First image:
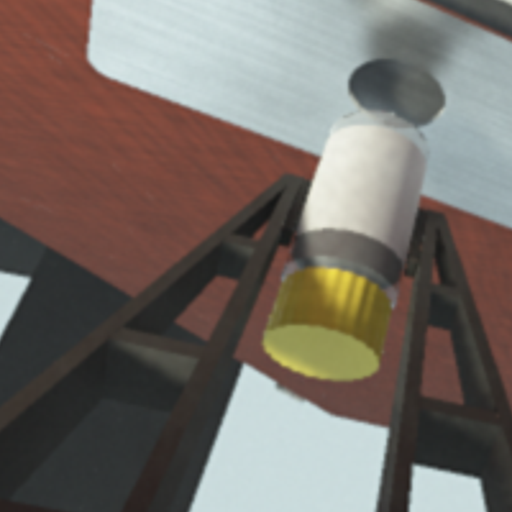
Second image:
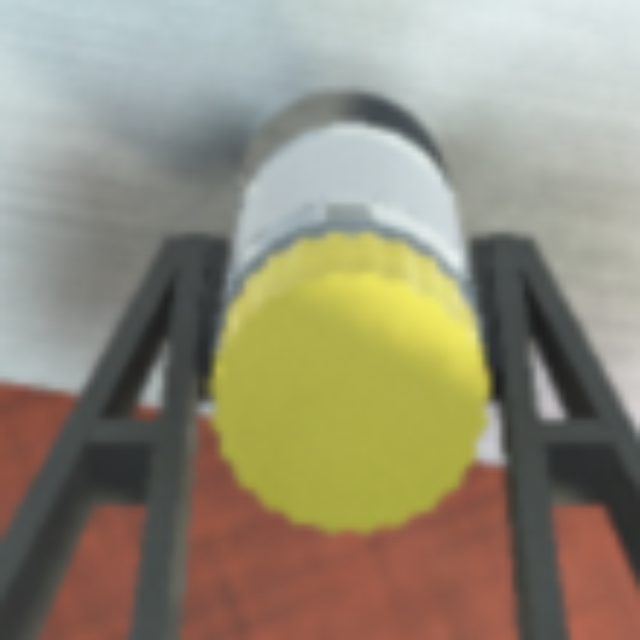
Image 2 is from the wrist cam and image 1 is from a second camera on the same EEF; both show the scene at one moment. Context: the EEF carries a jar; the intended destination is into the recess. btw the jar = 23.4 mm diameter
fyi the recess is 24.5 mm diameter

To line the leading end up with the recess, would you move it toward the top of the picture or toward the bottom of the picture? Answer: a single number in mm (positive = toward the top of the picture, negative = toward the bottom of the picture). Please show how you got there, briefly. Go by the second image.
Leading end at (348, 226), recess at (343, 192)
Gap along the axis ≈ 14.8 mm
Pushed straight in, it lands at (348, 193)
Its miss has a component of 0.2 px toward the bottom of the picture
Scale that way ≈ 8.29 px/mm
Offset = 0.2 / 8.29 = 0.0 mm
So: 0.0
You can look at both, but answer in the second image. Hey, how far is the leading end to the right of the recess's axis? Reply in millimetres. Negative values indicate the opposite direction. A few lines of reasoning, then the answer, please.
Leading end at (348, 226), recess at (343, 192)
Gap along the axis ≈ 14.8 mm
Pushed straight in, it lands at (348, 193)
Its miss has a component of 4.9 px to the right
Scale that way ≈ 8.54 px/mm
Offset = 4.9 / 8.54 = 0.6 mm
So: 0.6
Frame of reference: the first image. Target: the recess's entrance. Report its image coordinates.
(396, 95)
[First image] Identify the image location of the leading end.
(381, 139)
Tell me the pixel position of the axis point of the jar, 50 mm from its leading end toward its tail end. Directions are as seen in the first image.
(326, 333)
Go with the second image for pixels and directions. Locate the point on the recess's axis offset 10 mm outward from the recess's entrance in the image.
(343, 214)
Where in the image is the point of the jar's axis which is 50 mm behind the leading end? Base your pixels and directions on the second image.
(350, 387)
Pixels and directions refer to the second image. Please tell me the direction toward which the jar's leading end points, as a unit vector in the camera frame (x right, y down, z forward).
[0.00, -0.30, 0.95]
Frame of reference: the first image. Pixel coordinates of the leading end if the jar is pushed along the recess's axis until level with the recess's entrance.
(394, 94)
